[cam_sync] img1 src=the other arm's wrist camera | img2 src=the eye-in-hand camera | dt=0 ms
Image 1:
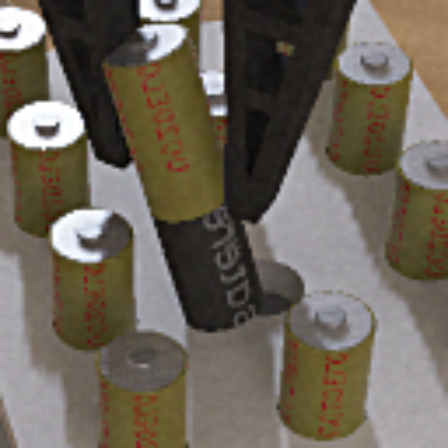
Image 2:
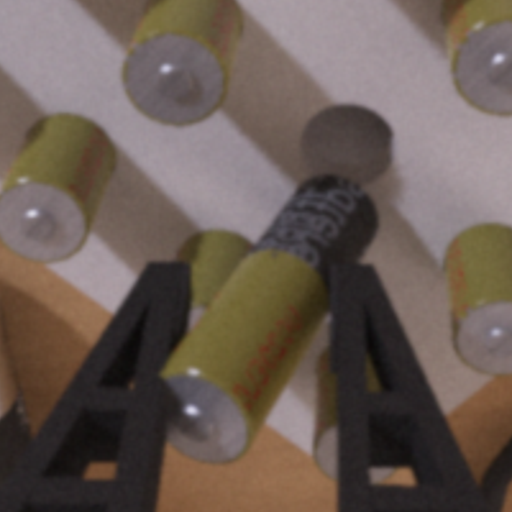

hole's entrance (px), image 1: (262, 287)
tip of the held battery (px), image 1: (224, 308)
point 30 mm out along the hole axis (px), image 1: (270, 149)
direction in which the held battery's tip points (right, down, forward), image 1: [0.29, 0.73, 0.62]
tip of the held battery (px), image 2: (335, 213)
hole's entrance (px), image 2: (347, 146)
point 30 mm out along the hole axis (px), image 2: (344, 257)
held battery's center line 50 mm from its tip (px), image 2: (197, 419)
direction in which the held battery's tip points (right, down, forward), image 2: [0.37, -0.42, 0.83]
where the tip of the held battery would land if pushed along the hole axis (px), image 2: (336, 205)
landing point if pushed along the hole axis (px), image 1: (224, 319)
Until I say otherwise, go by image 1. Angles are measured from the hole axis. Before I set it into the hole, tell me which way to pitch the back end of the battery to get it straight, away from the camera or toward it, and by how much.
Toward the camera by 9°
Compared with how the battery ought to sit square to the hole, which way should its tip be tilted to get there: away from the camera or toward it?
Away from the camera
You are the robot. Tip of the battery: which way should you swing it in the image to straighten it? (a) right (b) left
b
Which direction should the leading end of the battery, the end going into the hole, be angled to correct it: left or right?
left
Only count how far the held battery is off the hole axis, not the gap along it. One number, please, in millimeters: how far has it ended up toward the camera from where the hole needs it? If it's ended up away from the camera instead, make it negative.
+8.5 mm
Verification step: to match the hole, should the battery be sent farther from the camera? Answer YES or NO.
YES
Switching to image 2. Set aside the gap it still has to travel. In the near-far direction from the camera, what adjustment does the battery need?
Move it nearer the camera.
